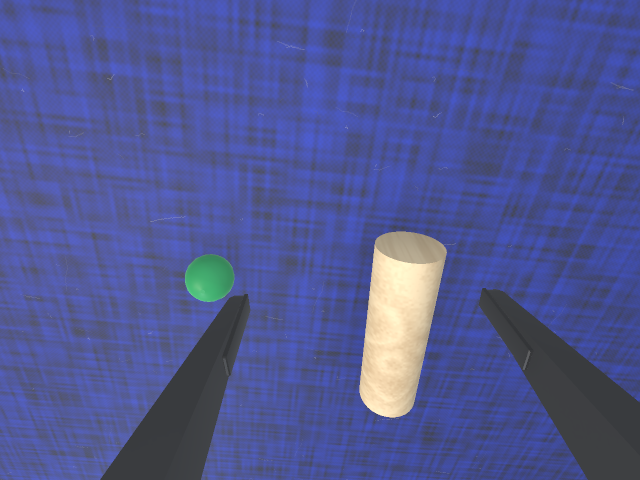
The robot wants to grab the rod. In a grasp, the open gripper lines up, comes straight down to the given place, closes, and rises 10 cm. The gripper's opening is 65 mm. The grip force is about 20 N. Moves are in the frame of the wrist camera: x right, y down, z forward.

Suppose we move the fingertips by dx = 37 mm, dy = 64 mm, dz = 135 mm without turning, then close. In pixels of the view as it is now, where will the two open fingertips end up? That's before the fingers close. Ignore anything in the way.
[343, 358] and [438, 356]

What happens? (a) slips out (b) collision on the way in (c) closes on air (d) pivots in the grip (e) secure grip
e
